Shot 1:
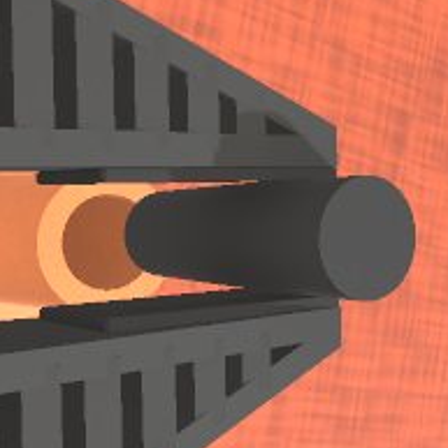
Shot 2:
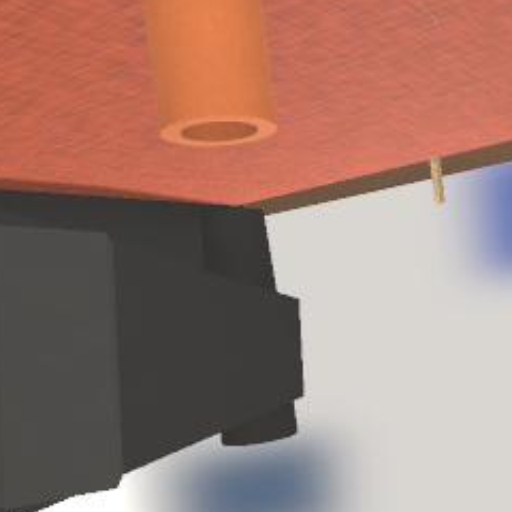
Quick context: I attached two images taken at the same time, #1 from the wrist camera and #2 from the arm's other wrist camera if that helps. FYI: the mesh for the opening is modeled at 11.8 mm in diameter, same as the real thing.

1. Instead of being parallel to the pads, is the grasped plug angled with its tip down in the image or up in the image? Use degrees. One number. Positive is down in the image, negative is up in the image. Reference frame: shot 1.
0
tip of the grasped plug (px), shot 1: [163, 233]
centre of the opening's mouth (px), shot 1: [109, 242]
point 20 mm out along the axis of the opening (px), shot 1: [202, 245]
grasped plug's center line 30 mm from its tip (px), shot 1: [334, 237]
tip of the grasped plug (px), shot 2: [231, 213]
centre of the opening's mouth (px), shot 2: [219, 132]
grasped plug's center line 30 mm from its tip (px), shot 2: [256, 405]
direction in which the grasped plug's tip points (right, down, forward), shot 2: [-0.12, -0.99, -0.03]
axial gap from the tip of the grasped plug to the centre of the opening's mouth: 13 mm
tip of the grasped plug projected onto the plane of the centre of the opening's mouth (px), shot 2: [221, 129]
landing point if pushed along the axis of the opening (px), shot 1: [105, 232]
